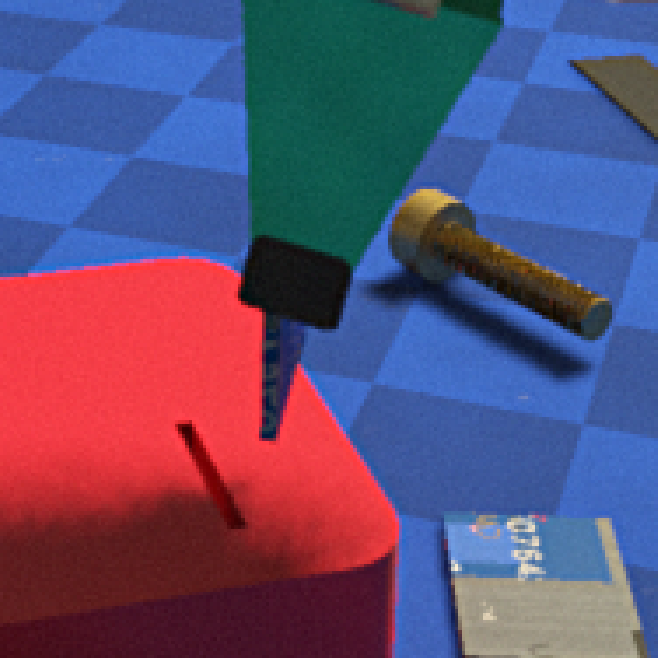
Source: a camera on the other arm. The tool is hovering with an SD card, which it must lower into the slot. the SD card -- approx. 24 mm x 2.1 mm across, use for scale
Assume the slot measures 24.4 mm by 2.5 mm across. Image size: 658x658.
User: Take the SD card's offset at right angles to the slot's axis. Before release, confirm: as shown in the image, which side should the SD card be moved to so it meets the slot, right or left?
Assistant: Left

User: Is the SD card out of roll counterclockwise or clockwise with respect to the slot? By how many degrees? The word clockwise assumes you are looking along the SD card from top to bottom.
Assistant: 27° clockwise

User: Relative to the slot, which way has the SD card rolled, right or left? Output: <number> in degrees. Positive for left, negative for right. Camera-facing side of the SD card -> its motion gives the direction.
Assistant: +27

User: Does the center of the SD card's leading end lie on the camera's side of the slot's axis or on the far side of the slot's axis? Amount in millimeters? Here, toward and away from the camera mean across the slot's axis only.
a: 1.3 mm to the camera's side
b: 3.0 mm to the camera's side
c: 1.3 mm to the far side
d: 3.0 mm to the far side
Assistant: b

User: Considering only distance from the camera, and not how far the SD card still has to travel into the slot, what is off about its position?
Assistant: It is too close to the camera
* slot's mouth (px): x=209, y=472
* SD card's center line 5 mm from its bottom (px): x=284, y=353
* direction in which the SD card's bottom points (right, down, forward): [0.01, 0.95, 0.30]
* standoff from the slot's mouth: 14.3 mm
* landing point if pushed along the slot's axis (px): x=281, y=489
